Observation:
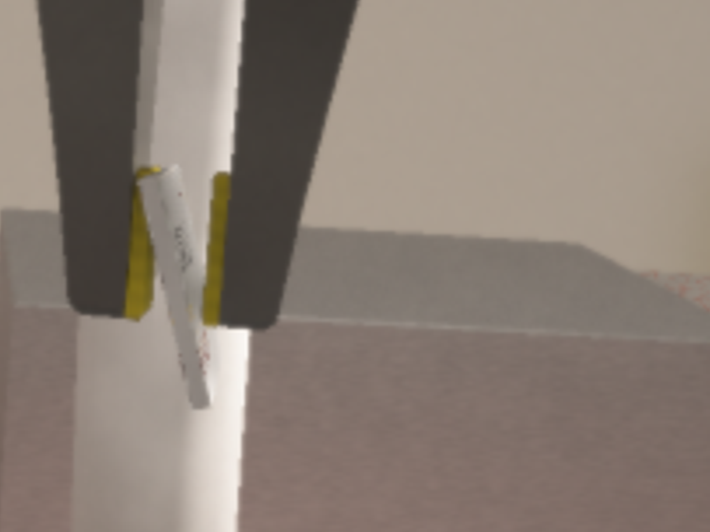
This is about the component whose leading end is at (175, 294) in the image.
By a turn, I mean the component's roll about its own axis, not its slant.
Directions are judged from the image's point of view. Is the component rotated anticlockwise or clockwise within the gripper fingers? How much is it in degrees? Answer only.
17 deg anticlockwise
